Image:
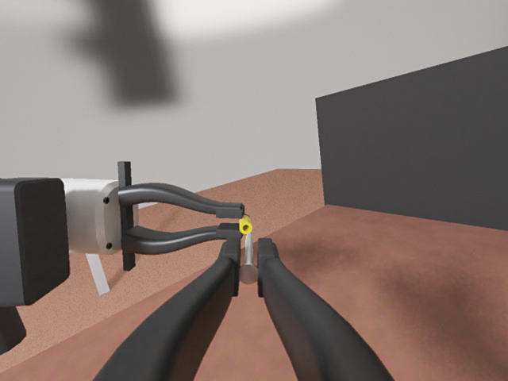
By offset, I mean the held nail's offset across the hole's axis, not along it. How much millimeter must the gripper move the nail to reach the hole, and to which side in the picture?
1.9 mm to the left

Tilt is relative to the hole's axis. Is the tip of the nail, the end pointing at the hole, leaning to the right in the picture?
Yes
